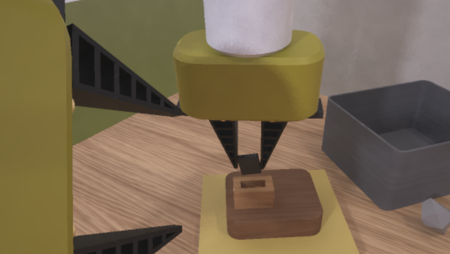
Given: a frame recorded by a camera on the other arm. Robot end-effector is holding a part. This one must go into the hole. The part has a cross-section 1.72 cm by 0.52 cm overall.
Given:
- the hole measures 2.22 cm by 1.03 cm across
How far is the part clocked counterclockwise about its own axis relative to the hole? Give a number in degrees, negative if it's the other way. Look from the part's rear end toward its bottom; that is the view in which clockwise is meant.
-7
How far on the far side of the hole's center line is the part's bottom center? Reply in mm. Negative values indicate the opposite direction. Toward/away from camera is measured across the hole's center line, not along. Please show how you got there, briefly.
Bottom at (251, 172), hole at (253, 183)
Gap along the axis ≈ 13.0 mm
Pushed straight in, it lands at (252, 184)
Its miss has a component of 0.5 px to the near side
Scale that way ≈ 0.68 px/mm
Offset = 0.5 / 0.68 = 0.7 mm
So: -0.7
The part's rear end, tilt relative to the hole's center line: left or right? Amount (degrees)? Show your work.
Bottom at (251, 172)
20 mm back along its center line: (247, 157)
If it were straight, that would be at (251, 153)
The difference has a component of 4.2 px left
At about 1.2 px/mm, that's 4.2 / 1.2 = 3.5 mm
Its rear end leans asin(3.5 / 20) = 10° that way, so its bottom points right
So: left, 10°
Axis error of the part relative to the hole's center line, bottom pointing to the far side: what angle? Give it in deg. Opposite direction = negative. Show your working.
Bottom at (251, 172)
20 mm back along its center line: (247, 157)
If it were straight, that would be at (251, 153)
The difference has a component of 3.2 px to the near side
At about 0.65 px/mm, that's 3.2 / 0.65 = 4.9 mm
Its rear end leans asin(4.9 / 20) = 14° that way, so its bottom points to the far side
So: 14
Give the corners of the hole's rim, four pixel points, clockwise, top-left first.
(240, 181), (264, 179), (266, 186), (241, 188)
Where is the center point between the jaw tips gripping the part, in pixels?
(249, 166)
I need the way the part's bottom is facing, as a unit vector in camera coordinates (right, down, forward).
[0.20, 0.63, 0.75]
